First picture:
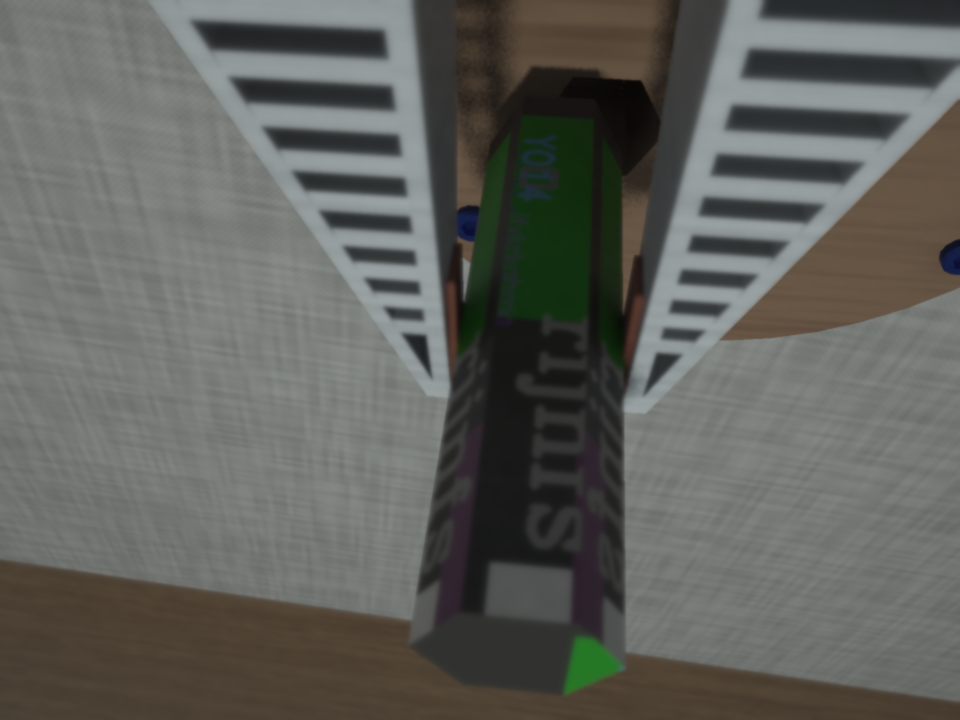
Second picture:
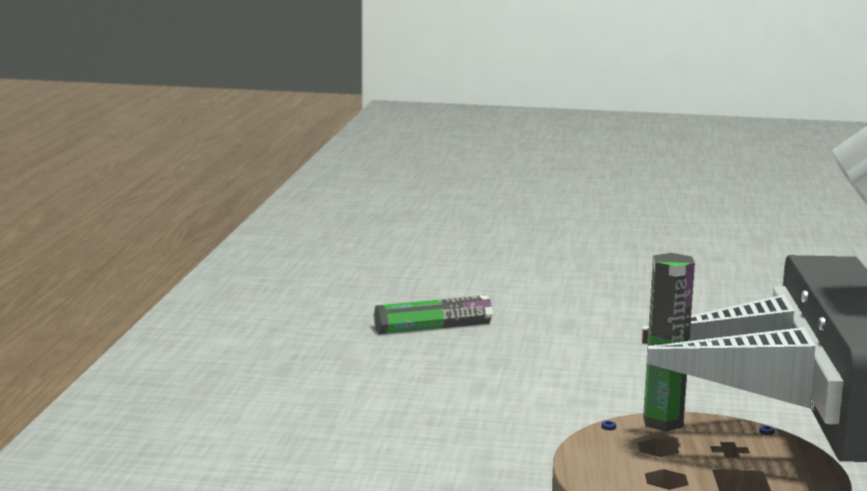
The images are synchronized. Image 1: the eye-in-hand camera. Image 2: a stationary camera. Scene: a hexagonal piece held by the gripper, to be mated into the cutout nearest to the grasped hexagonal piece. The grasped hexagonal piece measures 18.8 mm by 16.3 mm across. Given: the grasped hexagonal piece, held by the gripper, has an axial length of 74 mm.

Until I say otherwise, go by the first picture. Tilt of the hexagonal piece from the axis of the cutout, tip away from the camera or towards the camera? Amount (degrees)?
0°

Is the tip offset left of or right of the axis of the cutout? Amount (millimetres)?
Left, 6.5 mm

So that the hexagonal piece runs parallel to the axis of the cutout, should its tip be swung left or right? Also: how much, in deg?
0°

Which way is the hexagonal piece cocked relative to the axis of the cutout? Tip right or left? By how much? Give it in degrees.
0°

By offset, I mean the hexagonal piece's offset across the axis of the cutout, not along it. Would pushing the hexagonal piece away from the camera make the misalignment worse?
No

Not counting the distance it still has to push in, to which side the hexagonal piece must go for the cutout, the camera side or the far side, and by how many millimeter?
To the far side, 2.6 mm.

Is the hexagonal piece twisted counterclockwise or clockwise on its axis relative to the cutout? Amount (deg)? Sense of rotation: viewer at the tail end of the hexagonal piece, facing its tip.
0°

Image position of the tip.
(555,147)

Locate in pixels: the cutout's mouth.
(601,128)

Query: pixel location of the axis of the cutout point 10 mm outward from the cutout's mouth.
(600,169)

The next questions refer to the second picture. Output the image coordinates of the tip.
(663,422)

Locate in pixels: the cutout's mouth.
(658,447)

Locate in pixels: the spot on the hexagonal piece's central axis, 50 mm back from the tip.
(670,313)

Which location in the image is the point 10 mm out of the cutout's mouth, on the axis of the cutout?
(659,426)

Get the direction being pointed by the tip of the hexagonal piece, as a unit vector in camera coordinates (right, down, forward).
[-0.01, 0.96, 0.29]

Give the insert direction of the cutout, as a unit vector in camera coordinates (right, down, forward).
[-0.01, 0.96, 0.29]

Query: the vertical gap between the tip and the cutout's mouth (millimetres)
8.7 mm

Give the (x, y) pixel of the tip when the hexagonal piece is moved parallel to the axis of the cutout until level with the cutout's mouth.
(661,441)

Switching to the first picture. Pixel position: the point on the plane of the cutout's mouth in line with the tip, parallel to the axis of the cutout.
(558,113)

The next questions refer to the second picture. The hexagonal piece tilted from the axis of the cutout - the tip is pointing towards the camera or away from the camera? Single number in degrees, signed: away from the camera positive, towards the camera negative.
0

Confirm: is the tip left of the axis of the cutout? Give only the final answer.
No

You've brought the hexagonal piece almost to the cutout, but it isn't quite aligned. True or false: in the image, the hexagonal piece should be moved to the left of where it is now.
True
